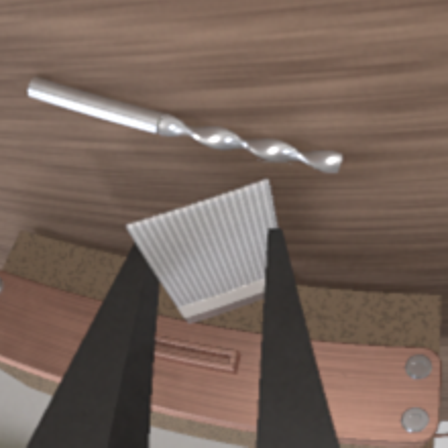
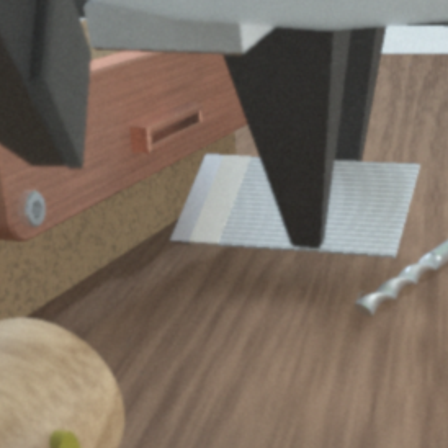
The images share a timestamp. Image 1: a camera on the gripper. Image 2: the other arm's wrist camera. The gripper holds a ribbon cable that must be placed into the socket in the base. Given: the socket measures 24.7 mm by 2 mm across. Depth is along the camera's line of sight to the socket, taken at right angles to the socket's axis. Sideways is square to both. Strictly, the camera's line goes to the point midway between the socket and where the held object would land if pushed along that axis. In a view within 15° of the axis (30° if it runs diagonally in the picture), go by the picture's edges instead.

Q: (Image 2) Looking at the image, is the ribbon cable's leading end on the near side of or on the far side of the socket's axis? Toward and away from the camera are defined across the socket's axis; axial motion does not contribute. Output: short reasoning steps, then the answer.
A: Image 2: tip at (189, 198), socket at (178, 127)
Image 1: tip at (238, 305), socket at (176, 348)
Let g be the gap along the axis, d the offset away from image 2's camera, and s the offset downward in image 2
s ≈ 14.0 mm
In image 2 it looks 2.4 mm out along the axis: 0.91 g + 0.41 d - 0.01 s = 2.4
In image 1 it looks -0.4 mm out along the axis: 0.37 g + 0.84 d + 0.39 s = -0.4
Solving: g = 7.4 mm, d = -10.2 mm
Answer: Near side
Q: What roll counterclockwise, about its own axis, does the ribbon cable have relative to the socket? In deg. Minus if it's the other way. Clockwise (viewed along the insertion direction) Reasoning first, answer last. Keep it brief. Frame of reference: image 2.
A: Across its tip, its midline runs from (171, 241) to (206, 156)
Matched to the socket, that would run from (164, 213) to (212, 184)
So it's rolled about 31° counterclockwise
Answer: 31
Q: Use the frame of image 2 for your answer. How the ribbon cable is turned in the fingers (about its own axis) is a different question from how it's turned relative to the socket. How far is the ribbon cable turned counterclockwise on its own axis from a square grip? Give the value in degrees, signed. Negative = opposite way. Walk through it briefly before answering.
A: Across its tip, its midline runs from (171, 241) to (206, 156)
Square in the fingers, that would run from (165, 222) to (211, 175)
So it's rolled about 22° counterclockwise
Answer: 22
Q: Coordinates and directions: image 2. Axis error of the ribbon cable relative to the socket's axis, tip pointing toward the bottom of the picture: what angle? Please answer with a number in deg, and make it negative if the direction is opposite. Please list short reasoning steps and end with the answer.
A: Tip at (189, 198)
30 mm back along its center line: (331, 205)
If it were straight, that would be at (331, 207)
The difference has a component of 1.5 px toward the top of the picture
At about 5.24 px/mm, that's 1.5 / 5.24 = 0.3 mm
Its tail end leans asin(0.3 / 30) = 1° that way, so its tip points toward the bottom of the picture
Answer: 1
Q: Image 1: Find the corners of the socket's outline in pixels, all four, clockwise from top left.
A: (128, 333), (230, 354), (228, 363), (125, 340)
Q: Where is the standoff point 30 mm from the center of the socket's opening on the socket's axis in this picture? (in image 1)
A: (138, 301)
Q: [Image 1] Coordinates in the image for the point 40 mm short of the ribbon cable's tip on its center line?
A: (204, 220)
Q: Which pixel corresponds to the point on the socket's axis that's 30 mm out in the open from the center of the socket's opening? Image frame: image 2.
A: (313, 133)
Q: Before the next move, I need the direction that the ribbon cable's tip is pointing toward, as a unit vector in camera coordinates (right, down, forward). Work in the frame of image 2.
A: [-0.96, -0.11, 0.27]
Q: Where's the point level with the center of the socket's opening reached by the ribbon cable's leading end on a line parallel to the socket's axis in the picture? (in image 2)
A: (155, 195)
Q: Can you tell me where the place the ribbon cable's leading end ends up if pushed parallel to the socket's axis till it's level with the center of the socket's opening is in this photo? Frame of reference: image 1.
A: (243, 316)
